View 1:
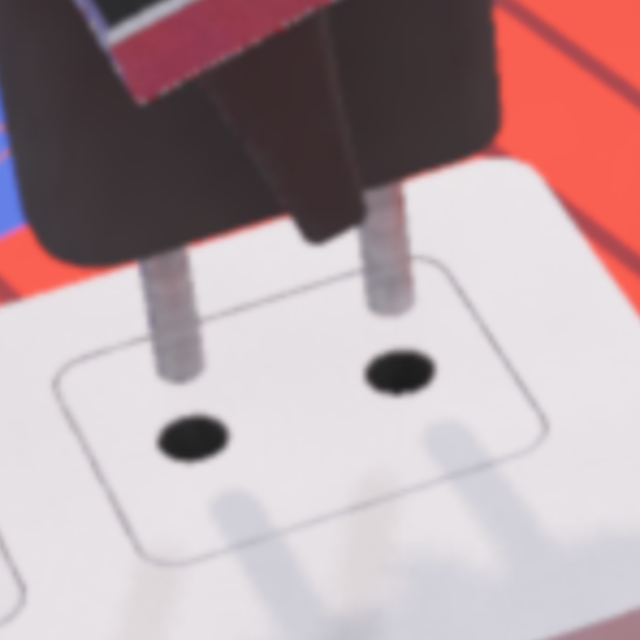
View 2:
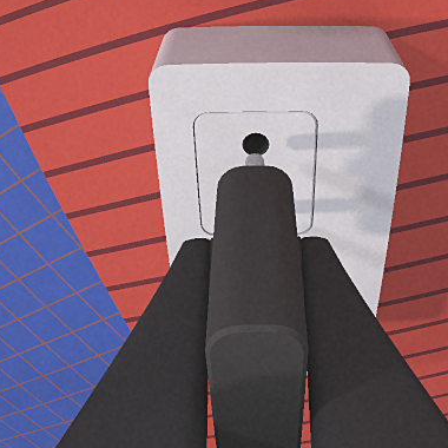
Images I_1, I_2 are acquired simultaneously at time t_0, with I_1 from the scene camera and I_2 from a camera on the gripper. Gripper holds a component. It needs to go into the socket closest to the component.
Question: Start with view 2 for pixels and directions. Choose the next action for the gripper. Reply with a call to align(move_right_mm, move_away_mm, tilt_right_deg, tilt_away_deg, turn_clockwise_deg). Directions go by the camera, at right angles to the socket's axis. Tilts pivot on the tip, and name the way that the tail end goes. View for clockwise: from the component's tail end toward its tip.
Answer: align(0.3, 0.0, 0, 0, 0)
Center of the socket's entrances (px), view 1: (297, 405)
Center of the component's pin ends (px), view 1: (287, 338)
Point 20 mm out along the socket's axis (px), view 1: (271, 221)
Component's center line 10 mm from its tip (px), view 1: (274, 245)
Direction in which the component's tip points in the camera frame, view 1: [0.07, 0.71, 0.70]
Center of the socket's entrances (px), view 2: (256, 177)
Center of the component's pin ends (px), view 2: (255, 194)
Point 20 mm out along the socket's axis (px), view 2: (257, 227)
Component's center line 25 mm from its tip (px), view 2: (256, 263)
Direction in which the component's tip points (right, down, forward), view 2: [-0.01, -0.56, 0.83]
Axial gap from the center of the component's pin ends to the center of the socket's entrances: 7.2 mm
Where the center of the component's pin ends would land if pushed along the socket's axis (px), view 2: (255, 177)
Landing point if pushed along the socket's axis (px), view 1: (296, 403)
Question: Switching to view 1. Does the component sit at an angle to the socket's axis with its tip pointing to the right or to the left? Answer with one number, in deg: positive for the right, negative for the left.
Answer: -0.2
